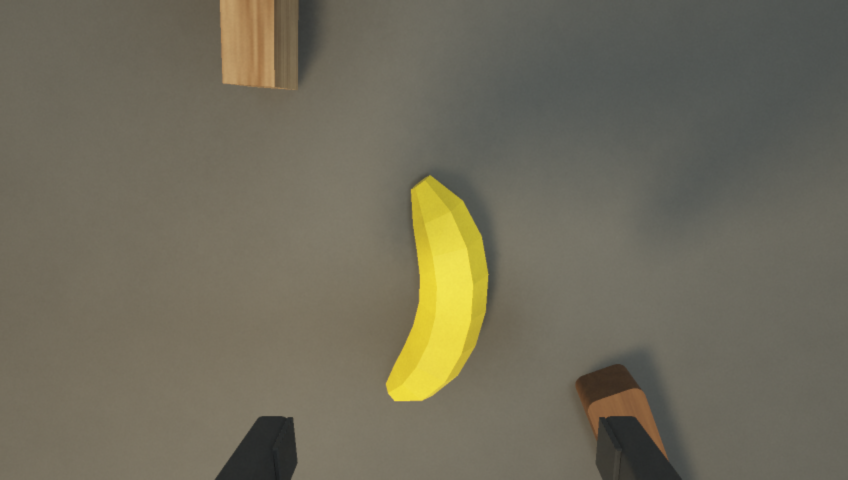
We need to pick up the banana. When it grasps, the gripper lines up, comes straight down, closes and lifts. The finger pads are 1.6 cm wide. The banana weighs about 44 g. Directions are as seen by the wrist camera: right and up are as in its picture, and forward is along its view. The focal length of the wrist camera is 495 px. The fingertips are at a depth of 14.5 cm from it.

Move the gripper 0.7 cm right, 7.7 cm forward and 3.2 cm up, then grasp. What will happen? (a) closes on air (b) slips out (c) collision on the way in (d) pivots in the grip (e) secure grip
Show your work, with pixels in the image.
Open fingertips: [354, 300] and [551, 299]
Their height above the table: 0.7 cm
Way in: clear.
The fingers overlap it by 1.8 cm from their tips.
Width at the pads: 3.1 cm
Once gripped, the pads press on it about 5° from head-on.
Weight: about 44 g
Center of mass: [441, 304], 0.4 cm horizontally from the middle of where it's gripped
The pads can hold that.
Answer: e

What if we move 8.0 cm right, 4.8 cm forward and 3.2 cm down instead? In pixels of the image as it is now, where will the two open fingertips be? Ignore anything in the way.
[530, 472] and [759, 473]

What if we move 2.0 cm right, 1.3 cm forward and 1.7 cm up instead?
[369, 371] and [647, 370]

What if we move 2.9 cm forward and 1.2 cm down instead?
[316, 439] and [567, 439]
